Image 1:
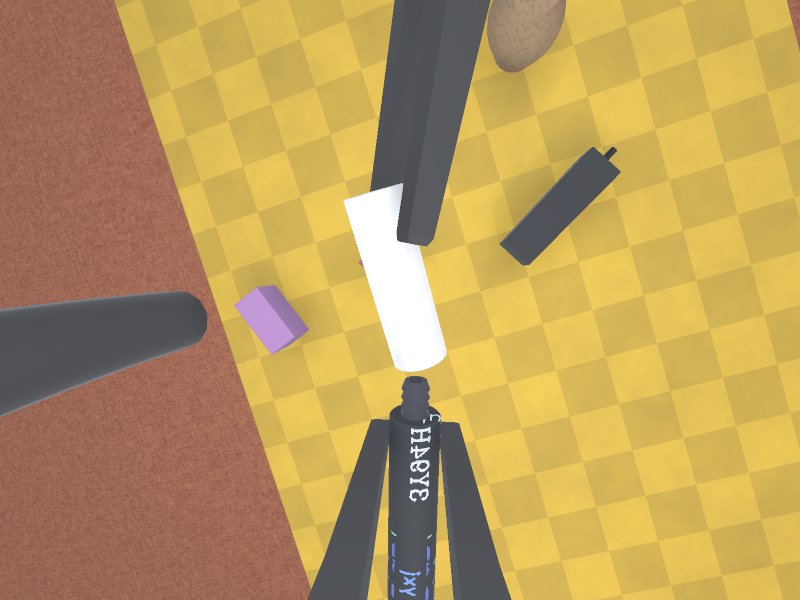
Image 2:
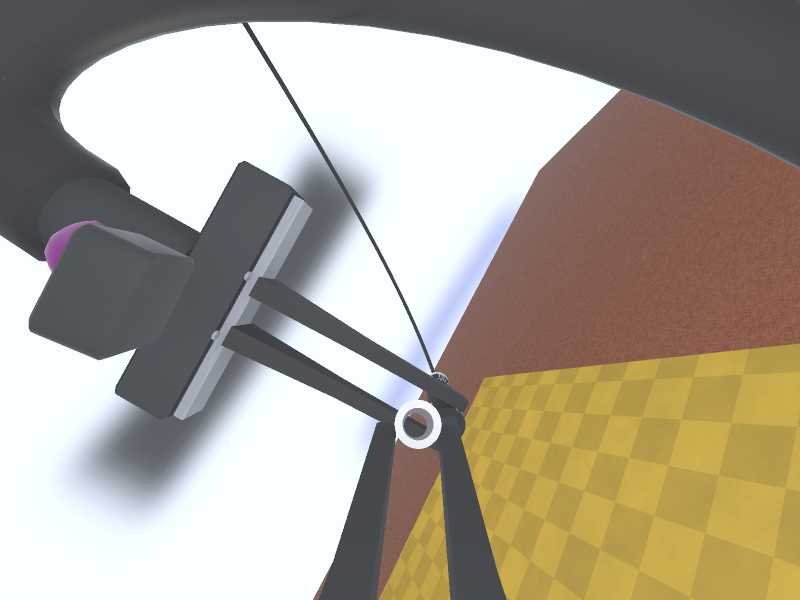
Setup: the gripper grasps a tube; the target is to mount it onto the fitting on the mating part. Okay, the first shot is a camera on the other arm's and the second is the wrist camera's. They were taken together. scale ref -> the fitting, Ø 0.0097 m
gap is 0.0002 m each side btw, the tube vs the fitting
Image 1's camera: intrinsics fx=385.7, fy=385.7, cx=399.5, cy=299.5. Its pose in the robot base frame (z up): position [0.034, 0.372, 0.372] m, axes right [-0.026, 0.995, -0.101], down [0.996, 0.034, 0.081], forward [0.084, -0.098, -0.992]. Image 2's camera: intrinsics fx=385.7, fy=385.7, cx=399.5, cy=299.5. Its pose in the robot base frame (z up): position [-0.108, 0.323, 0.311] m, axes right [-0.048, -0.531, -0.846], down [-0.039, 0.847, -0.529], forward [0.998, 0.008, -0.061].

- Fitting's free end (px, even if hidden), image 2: (450, 433)
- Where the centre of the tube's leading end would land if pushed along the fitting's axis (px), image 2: (415, 416)
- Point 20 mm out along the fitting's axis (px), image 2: (454, 448)
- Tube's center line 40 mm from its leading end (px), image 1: (380, 218)
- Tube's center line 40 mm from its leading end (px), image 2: (417, 424)
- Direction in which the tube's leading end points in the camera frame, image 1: [0.27, 0.92, 0.29]
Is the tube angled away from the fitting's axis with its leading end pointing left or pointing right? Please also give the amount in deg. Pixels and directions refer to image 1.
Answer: Right, 16°
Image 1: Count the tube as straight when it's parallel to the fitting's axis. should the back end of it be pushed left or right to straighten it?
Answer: right
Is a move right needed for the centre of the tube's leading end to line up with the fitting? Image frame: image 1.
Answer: No
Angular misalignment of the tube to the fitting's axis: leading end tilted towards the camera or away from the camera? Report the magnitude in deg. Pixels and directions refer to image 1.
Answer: Away, 8°
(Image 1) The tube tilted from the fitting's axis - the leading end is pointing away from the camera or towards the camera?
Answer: Away
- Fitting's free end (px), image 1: (415, 380)
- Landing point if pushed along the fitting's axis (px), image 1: (419, 405)
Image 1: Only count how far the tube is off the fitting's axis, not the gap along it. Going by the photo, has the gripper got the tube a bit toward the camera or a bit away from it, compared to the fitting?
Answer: A bit toward the camera, 18.3 mm.
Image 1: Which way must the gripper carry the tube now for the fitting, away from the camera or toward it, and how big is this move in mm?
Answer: Away from the camera, 18.3 mm.
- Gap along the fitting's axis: 14.2 mm
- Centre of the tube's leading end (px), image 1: (420, 358)
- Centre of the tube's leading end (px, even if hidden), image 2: (415, 425)
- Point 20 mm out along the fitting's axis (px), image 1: (417, 322)
